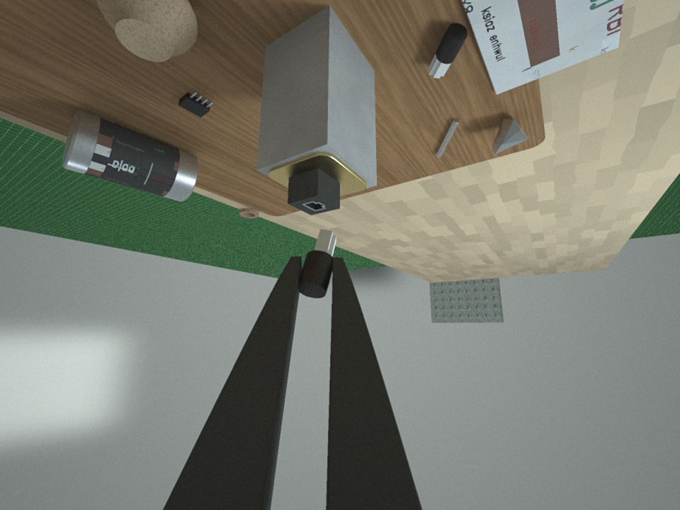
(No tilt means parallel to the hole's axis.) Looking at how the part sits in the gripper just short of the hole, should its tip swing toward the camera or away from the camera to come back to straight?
Its tip should swing 23° toward the camera.
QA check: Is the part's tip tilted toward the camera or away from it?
The tip is tilted 23° away from the camera.
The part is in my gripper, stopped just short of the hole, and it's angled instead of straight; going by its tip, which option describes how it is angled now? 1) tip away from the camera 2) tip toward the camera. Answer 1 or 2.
1
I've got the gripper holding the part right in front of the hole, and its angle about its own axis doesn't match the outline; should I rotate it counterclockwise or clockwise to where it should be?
Rotate it 34° counterclockwise.
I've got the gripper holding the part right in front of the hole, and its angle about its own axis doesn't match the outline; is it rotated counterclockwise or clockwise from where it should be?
It's rotated 34° clockwise from where it should be.
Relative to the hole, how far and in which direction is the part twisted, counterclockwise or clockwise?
It's twisted 34° clockwise.
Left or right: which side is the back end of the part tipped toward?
Left
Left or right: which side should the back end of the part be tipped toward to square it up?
Right
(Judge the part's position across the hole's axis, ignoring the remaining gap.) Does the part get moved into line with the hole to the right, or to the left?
left
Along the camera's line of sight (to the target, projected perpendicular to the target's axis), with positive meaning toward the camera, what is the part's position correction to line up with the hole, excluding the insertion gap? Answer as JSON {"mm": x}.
{"mm": -35.3}
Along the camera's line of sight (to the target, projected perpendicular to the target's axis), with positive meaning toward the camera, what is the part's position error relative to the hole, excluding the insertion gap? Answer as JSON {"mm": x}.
{"mm": 35.3}
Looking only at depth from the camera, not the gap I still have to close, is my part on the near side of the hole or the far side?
It's on the near side.
